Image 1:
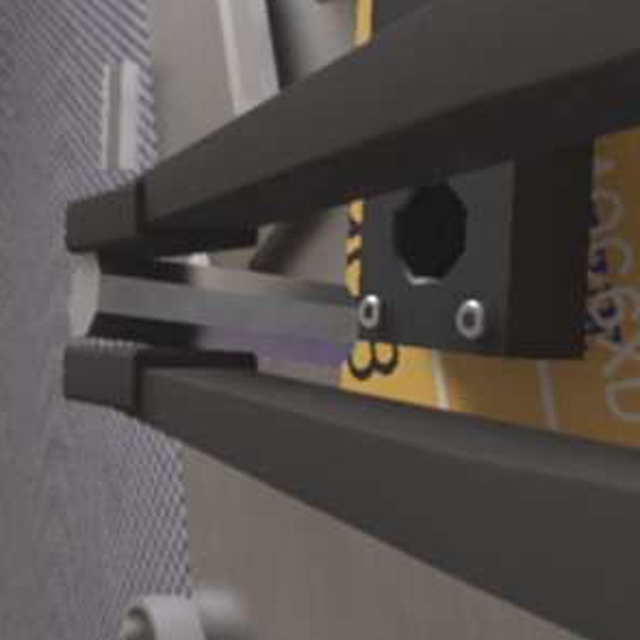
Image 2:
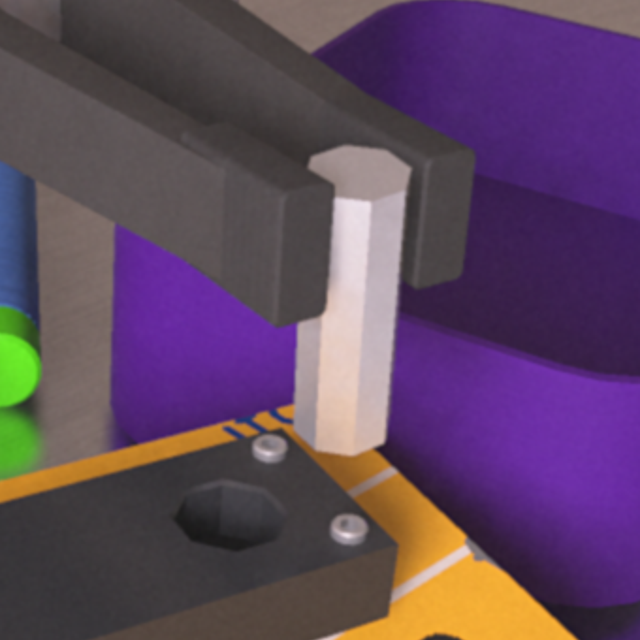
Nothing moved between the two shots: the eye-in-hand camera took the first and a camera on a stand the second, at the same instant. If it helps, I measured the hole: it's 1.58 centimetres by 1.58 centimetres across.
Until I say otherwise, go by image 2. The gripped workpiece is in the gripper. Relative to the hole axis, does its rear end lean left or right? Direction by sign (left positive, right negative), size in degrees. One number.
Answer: 2.4

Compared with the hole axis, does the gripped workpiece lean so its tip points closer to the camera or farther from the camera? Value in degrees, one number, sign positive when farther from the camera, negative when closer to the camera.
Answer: 5.9

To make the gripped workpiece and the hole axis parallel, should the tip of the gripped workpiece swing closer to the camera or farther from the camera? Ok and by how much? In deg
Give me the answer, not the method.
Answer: closer, 5.9 degrees

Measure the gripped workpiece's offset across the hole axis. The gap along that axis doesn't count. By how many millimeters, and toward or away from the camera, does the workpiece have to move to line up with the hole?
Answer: 6 mm toward the camera.
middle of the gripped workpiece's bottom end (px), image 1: (334, 326)
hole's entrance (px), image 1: (427, 231)
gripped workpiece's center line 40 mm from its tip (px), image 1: (107, 297)
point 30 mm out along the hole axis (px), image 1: (265, 223)
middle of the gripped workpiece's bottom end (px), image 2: (341, 424)
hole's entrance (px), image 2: (229, 514)
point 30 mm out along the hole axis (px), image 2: (242, 346)
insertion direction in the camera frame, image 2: [-0.05, 0.84, 0.54]
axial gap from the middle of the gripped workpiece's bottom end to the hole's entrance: 14 mm
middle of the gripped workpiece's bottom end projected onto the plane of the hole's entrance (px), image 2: (333, 500)
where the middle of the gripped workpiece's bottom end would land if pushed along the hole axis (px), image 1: (407, 328)

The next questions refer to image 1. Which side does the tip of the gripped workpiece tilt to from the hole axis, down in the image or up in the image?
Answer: down

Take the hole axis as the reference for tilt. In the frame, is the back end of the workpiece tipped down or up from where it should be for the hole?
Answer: up

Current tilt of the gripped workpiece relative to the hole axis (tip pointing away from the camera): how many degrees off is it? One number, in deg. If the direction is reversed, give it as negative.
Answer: -3.6

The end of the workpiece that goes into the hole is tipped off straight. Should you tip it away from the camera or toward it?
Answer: away
